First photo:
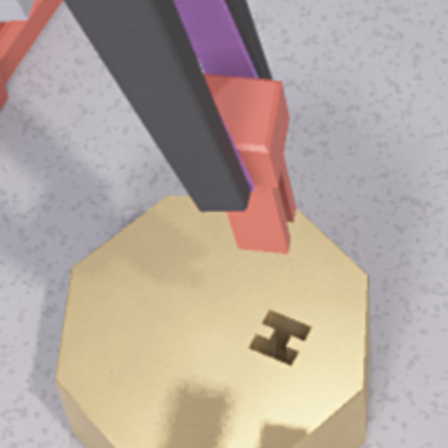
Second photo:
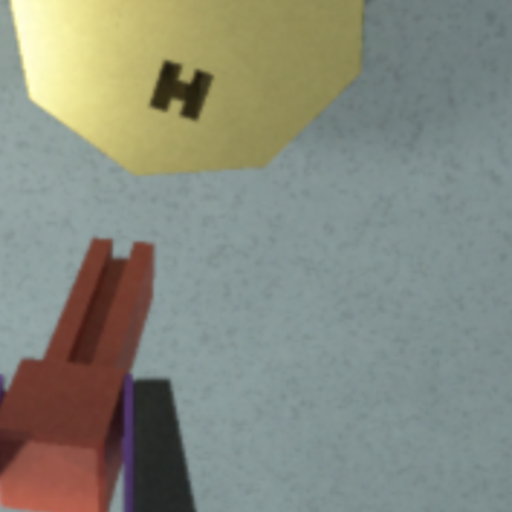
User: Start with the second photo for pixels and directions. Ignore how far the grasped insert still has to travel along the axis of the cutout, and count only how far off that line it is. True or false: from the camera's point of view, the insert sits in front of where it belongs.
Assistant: False
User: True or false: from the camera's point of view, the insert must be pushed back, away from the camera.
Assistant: False
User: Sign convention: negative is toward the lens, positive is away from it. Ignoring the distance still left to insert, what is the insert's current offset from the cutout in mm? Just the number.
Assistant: 3.1
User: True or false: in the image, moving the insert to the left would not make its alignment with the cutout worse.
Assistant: False
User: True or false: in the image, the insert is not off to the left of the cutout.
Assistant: False
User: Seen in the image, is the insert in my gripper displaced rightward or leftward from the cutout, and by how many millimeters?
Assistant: Leftward, 8.6 mm
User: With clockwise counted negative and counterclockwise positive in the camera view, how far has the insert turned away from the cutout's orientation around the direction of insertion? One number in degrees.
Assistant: +17°
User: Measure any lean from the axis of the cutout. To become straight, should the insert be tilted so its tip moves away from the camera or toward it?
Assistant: It should be tilted so its tip moves toward the camera.
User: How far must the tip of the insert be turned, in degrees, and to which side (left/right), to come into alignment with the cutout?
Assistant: 7 degrees, left
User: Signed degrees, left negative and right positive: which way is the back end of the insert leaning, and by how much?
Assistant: -7°
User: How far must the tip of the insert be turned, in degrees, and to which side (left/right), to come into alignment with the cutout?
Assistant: 7 degrees, left
